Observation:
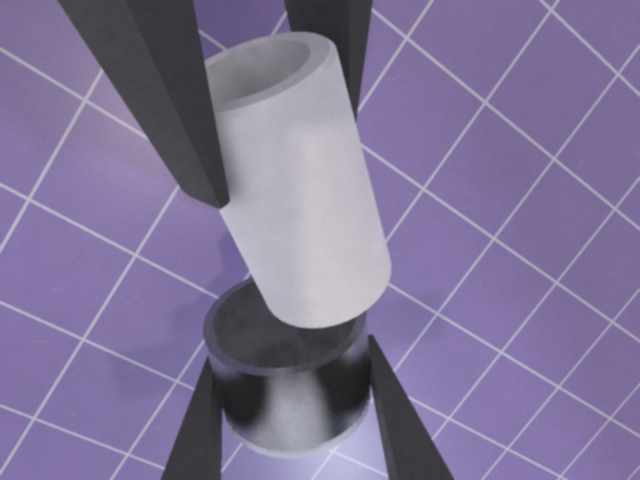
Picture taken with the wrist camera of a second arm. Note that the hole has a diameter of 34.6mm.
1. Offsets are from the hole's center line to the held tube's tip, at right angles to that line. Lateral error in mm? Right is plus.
10.7 mm

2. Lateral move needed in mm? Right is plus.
-10.7 mm

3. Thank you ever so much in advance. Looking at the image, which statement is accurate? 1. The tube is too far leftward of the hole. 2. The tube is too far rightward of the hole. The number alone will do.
2

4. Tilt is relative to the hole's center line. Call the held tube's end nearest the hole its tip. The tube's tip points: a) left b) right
b

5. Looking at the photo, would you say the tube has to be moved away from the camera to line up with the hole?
Yes

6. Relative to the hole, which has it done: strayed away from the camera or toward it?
toward

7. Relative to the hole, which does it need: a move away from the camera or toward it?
away

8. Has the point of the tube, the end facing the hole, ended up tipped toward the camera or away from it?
Away from it
